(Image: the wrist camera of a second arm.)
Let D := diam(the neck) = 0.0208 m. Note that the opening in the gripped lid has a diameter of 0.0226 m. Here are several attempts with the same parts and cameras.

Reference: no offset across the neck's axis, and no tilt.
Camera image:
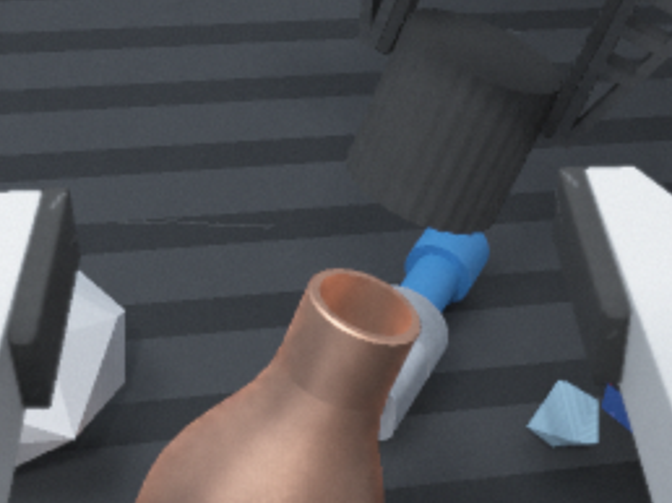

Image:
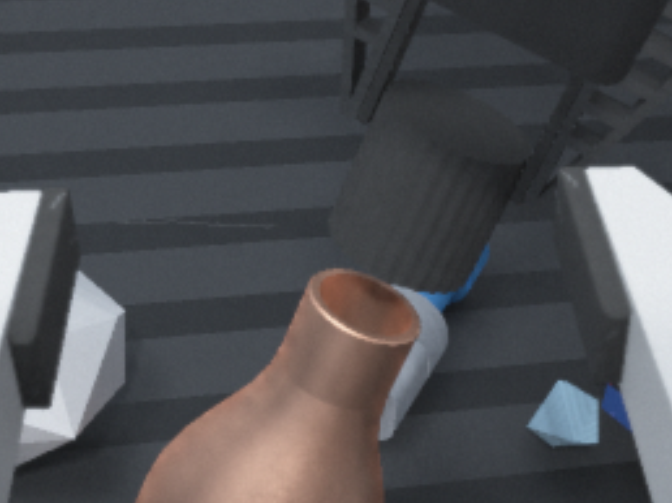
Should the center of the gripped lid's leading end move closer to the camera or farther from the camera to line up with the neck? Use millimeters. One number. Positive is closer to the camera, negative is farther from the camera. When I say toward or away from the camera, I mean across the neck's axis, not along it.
6.4

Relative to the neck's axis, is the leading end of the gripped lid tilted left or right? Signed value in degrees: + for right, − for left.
0

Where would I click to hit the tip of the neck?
(366, 304)

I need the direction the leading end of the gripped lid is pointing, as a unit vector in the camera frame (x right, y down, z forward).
[-0.37, 0.80, 0.48]

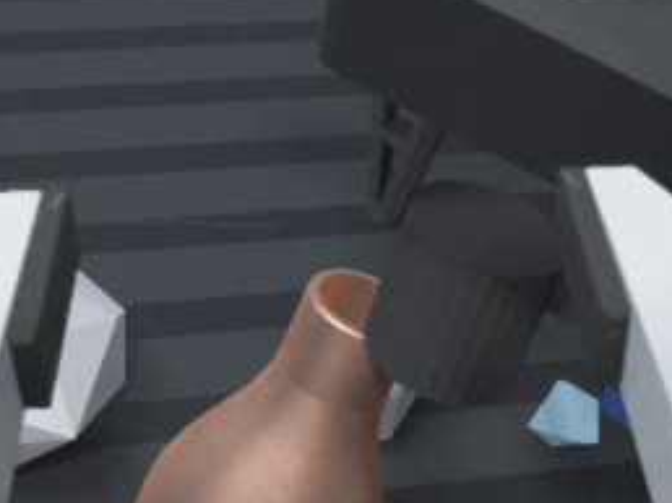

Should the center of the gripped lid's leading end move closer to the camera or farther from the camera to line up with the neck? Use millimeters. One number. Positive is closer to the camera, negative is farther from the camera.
-6.7

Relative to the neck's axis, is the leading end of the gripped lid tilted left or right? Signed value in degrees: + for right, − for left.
5

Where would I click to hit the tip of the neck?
(366, 304)

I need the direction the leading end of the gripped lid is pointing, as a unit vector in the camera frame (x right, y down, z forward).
[-0.27, 0.79, 0.55]

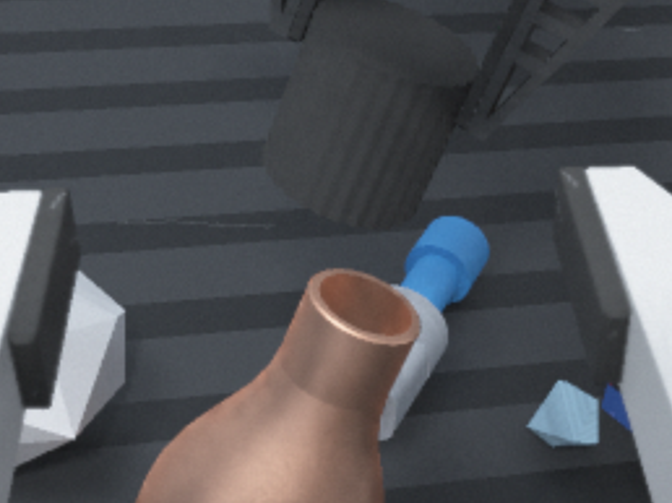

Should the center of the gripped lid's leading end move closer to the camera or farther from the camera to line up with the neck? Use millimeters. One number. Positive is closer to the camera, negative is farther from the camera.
-6.6

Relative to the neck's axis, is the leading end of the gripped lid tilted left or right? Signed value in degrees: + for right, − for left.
1

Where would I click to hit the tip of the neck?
(366, 304)

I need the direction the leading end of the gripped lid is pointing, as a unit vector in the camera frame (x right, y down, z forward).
[-0.34, 0.77, 0.54]

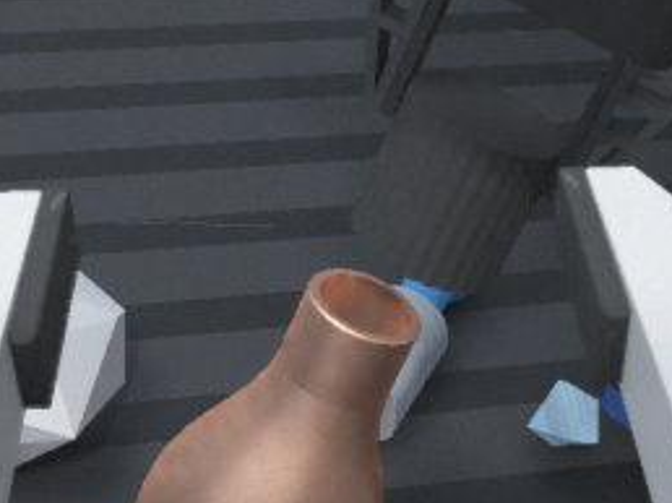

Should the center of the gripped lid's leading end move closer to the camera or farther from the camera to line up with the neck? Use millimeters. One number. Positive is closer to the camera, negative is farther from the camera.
-0.4

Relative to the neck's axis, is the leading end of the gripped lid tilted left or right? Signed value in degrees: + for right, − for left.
0

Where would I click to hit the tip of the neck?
(366, 304)

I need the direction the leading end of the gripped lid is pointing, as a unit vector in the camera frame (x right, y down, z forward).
[-0.37, 0.80, 0.48]
